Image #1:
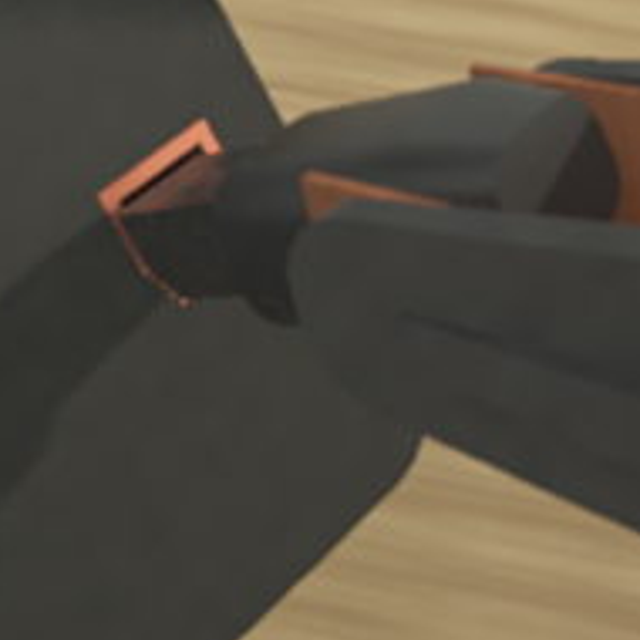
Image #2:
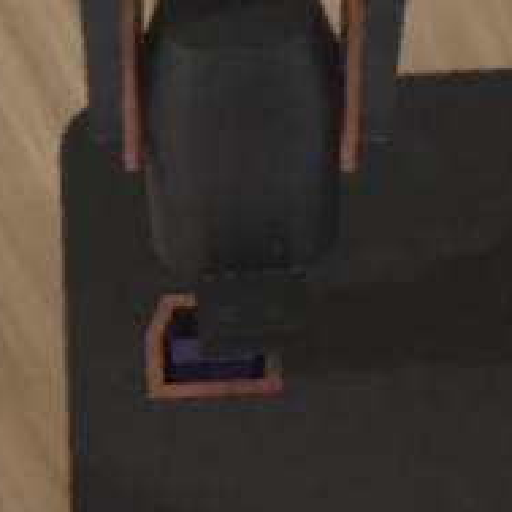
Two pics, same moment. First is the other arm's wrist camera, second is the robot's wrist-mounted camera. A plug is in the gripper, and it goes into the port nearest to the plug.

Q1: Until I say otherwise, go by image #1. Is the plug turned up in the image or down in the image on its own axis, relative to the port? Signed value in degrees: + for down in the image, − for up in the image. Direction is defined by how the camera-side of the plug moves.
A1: -1
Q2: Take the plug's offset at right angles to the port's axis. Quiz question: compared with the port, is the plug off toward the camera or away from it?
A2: Toward it
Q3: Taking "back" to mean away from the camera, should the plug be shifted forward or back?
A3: back
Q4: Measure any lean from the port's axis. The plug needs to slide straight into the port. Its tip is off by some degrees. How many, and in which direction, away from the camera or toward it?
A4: 2 degrees, toward the camera.
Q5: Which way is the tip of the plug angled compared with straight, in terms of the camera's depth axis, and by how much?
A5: Toward the camera, 2°
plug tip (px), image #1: (181, 231)
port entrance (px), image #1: (185, 216)
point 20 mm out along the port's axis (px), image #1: (373, 190)
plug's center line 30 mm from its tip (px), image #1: (518, 189)
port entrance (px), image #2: (211, 343)
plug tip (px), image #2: (249, 319)
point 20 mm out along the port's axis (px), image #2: (210, 179)
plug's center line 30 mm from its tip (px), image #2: (238, 38)
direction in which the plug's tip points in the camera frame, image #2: [0.06, 0.48, 0.88]
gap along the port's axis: 3.4 mm
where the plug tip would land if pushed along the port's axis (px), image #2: (248, 344)
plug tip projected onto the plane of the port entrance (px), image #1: (153, 235)
